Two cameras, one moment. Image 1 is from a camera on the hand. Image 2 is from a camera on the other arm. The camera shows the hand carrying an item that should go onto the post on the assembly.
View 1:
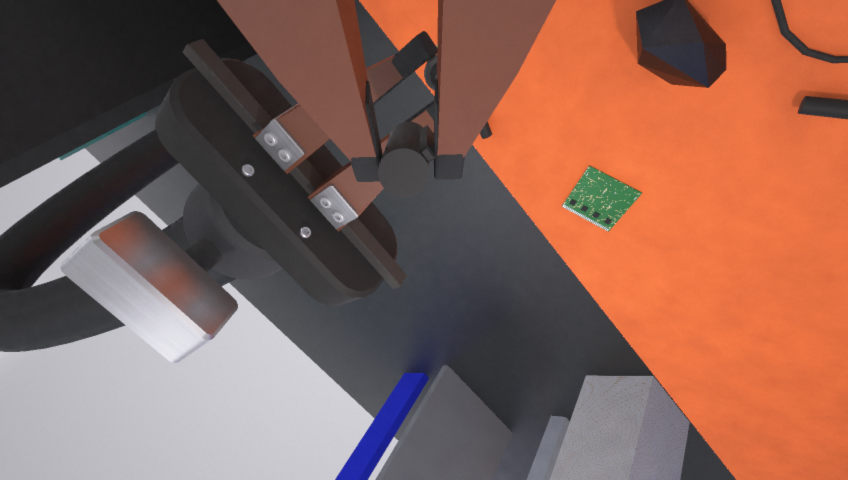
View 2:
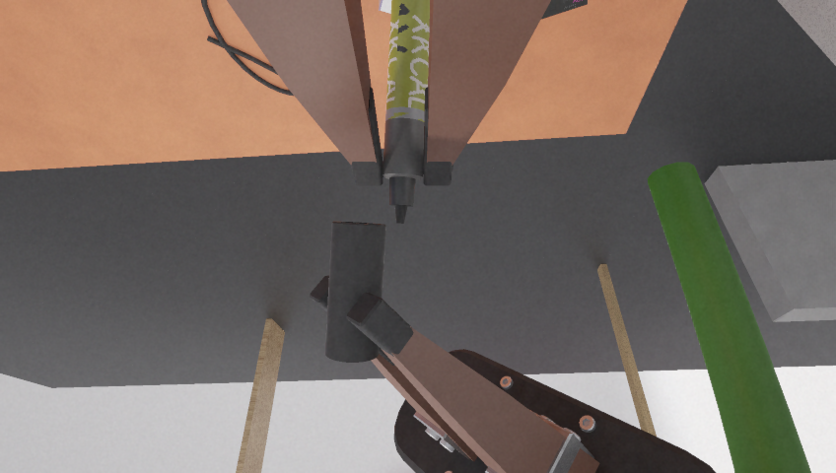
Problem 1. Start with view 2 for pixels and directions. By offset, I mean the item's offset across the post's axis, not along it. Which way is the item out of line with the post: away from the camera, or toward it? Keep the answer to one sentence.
It is out of line toward the camera.

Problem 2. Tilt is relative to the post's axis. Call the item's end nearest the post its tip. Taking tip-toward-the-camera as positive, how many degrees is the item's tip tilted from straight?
1.9 degrees

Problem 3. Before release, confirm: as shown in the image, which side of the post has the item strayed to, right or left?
Left

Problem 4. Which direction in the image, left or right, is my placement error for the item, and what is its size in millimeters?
Left, 10 mm

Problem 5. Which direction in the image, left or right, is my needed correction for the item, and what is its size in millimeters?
Right, 10 mm
